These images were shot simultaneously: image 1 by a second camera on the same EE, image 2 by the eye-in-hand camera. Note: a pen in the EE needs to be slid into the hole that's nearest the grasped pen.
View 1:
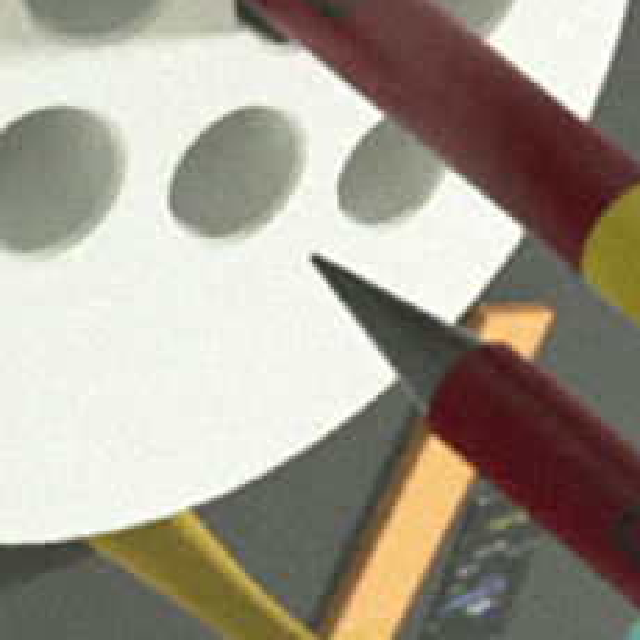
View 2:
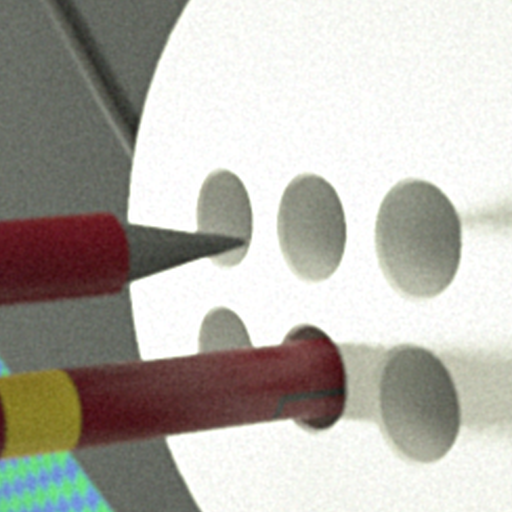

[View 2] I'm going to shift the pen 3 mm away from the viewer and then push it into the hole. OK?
Yes. It's already straight, so go ahead.

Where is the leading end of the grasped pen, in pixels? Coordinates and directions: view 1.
(312, 256)

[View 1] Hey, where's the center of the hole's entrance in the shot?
(238, 177)

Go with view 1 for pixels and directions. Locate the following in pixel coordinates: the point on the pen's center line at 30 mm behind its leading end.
(591, 490)

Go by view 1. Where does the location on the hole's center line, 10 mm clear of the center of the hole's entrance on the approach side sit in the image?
(327, 251)

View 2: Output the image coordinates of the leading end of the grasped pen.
(243, 242)

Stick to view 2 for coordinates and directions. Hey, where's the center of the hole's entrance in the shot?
(310, 228)

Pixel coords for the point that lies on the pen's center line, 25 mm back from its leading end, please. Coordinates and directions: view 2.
(45, 260)

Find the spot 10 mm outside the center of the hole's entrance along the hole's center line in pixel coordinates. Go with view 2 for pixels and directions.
(237, 235)

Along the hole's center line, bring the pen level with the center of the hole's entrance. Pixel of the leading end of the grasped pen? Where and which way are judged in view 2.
(325, 234)

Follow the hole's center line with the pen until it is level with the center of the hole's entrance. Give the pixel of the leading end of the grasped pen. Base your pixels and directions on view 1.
(212, 173)

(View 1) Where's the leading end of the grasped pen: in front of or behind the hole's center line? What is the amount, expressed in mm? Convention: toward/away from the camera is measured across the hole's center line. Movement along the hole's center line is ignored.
in front, 3 mm

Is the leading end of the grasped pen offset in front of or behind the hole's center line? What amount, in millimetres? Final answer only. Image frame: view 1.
in front, 3 mm
